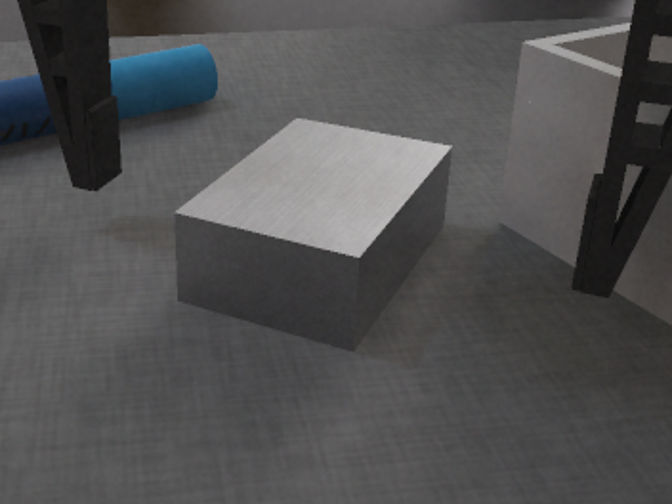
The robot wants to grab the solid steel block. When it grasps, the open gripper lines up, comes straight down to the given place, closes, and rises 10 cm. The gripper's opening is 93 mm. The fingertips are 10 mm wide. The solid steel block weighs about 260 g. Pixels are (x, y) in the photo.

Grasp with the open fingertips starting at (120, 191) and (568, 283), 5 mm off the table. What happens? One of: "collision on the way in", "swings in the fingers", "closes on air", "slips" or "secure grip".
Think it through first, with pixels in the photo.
Way in: clear.
The fingers overlap it by 13 mm from their tips.
Width at the pads: 35 mm
Once gripped, the pads press on it head-on.
Weight: about 260 g
Center of mass: (321, 219), 2 mm horizontally from the middle of where it's gripped
The pads can hold that.
Answer: secure grip
